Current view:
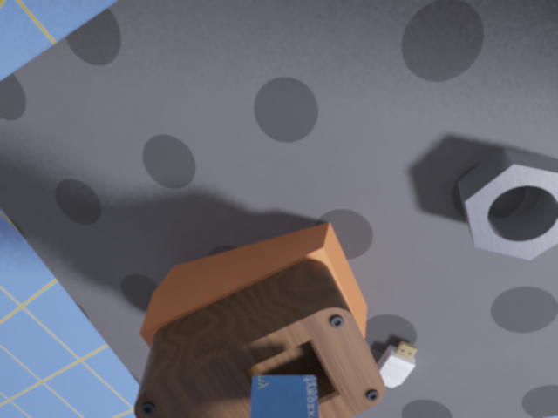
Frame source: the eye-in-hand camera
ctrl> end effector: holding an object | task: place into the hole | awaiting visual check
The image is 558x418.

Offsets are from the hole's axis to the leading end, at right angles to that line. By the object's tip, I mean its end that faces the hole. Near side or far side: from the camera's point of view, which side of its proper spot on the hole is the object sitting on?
Near side

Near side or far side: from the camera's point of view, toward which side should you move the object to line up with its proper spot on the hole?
Far side

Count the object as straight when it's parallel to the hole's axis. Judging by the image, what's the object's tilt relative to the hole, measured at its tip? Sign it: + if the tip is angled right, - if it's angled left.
10°

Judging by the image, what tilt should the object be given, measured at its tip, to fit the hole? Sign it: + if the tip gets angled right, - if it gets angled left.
-10°

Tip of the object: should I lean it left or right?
Left.

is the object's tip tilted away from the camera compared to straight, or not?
no

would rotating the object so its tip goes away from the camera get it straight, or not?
yes

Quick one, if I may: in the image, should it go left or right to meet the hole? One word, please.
right

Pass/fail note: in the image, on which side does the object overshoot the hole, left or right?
Left

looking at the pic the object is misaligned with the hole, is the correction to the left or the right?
to the right

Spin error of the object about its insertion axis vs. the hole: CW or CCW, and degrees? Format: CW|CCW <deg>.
CW 23
